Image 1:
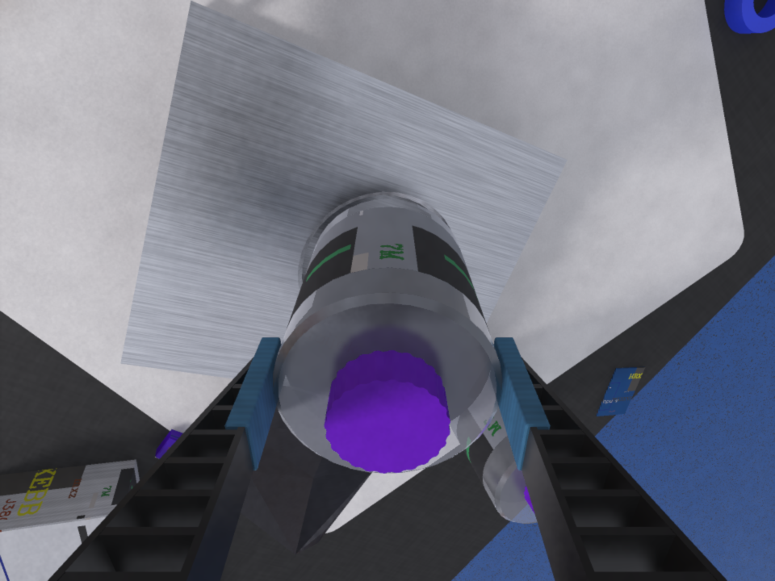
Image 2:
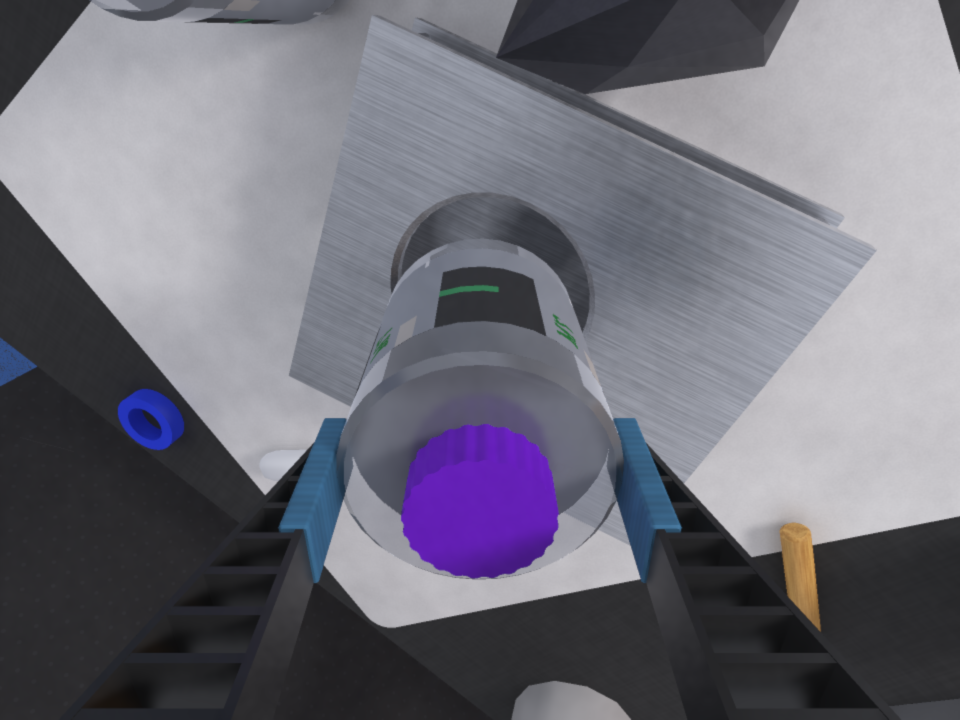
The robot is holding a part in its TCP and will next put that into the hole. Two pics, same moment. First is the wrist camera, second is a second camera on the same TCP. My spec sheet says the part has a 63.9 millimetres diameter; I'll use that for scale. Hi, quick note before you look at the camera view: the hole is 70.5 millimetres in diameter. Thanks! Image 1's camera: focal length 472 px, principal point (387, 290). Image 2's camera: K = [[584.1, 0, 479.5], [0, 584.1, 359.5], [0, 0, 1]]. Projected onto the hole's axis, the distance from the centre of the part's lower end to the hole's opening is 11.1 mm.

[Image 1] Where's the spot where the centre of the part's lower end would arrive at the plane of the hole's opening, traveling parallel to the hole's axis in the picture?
(380, 260)
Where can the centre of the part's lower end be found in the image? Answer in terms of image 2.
(480, 328)
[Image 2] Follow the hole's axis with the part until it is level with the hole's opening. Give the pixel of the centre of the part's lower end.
(488, 315)
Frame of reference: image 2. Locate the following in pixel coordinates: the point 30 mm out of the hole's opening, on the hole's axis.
(463, 336)
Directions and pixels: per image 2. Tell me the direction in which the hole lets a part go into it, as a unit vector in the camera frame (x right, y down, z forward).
[0.27, -0.47, 0.84]
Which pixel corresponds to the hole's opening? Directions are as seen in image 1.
(380, 272)
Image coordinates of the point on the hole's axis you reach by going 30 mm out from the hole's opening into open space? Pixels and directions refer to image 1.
(400, 303)
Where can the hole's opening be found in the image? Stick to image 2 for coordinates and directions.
(488, 299)
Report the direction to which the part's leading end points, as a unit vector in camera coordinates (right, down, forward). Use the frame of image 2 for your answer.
[0.00, -0.47, 0.88]
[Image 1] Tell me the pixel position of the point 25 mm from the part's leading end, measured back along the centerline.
(387, 298)
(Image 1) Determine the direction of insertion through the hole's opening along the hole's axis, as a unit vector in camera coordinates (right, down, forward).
[-0.27, -0.44, 0.86]
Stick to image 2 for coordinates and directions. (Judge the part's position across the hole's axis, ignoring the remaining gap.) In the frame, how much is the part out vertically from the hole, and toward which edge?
6.2 mm, toward the bottom edge
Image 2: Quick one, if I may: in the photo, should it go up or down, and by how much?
Up, 6.2 mm
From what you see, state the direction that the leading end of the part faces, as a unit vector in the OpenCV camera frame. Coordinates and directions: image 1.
[0.00, -0.47, 0.88]
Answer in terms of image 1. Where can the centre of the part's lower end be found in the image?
(387, 270)
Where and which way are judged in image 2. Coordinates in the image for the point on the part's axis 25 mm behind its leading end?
(480, 363)
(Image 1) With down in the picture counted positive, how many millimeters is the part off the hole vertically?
-6.2 mm
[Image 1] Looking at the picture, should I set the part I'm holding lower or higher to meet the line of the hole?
lower
